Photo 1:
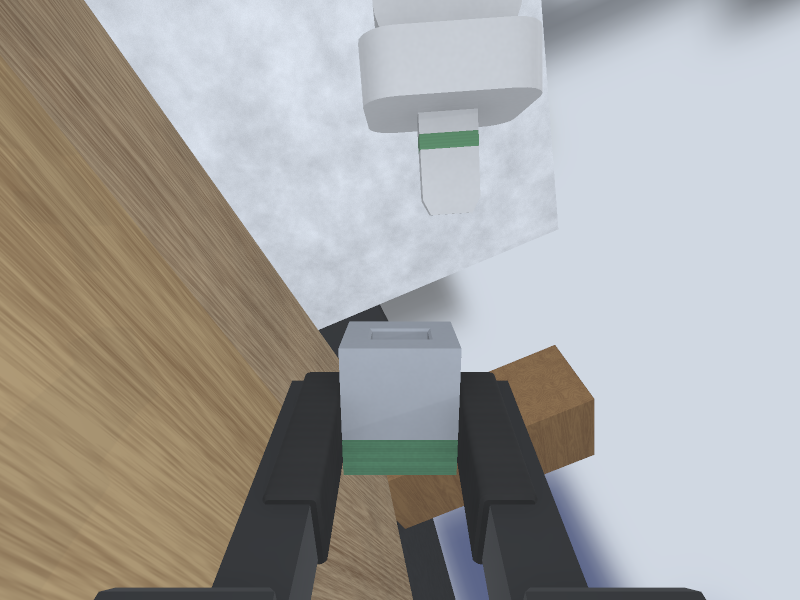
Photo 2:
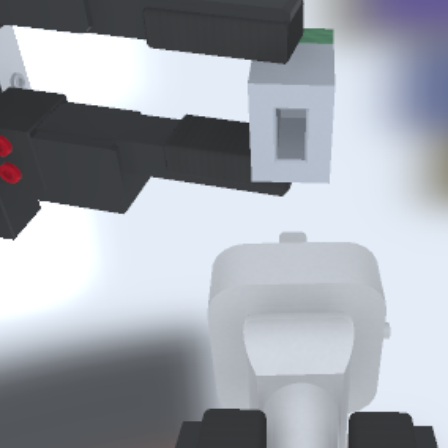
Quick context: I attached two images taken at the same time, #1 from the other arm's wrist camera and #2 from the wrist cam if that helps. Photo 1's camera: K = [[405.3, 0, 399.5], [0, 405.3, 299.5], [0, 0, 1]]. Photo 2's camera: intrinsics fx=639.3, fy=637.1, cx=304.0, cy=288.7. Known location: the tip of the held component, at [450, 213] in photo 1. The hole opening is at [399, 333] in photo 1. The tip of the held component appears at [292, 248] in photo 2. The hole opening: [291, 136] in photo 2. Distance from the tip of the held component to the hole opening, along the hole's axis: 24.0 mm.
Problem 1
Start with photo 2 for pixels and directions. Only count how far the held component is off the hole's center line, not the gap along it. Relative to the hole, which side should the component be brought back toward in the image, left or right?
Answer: Left
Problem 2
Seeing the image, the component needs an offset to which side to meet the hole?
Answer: The left
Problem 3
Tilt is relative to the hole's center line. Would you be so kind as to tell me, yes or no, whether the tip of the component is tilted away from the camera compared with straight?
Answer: Yes
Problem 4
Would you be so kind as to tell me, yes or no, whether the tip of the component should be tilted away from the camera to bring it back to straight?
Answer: No
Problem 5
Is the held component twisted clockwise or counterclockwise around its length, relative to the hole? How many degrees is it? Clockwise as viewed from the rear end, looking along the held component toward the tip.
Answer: 1° counterclockwise
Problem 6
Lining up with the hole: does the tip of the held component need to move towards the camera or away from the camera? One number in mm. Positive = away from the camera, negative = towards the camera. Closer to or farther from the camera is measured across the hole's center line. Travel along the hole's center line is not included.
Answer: -9.7
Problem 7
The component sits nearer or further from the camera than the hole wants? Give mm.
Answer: Further, 9.7 mm.
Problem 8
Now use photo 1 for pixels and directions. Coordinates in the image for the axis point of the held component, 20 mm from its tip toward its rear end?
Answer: [445, 102]
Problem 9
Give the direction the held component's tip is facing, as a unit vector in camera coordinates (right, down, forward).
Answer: [0.07, 0.98, 0.19]
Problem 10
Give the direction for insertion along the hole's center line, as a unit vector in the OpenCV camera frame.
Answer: [0.00, 0.97, 0.25]
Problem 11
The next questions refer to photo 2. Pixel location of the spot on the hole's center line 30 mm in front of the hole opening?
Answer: [285, 228]
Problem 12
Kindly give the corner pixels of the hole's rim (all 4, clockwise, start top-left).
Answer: [276, 110], [306, 110], [304, 161], [276, 160]
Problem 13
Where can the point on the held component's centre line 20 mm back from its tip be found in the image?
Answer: [295, 321]
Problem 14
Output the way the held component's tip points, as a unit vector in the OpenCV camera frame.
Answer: [-0.04, -0.65, 0.76]
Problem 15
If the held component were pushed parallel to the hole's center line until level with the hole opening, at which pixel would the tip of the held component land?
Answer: [296, 176]
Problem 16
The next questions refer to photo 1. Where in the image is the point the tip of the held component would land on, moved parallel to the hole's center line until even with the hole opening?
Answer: [447, 331]
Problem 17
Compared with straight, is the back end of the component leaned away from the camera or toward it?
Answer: Away from the camera
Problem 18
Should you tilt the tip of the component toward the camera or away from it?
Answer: away
